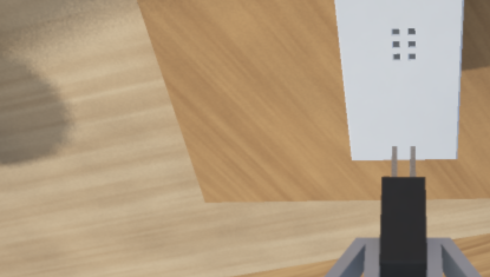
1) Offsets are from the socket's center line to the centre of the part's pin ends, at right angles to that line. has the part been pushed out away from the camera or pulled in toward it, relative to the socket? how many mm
pushed out away from the camera, 1.9 mm
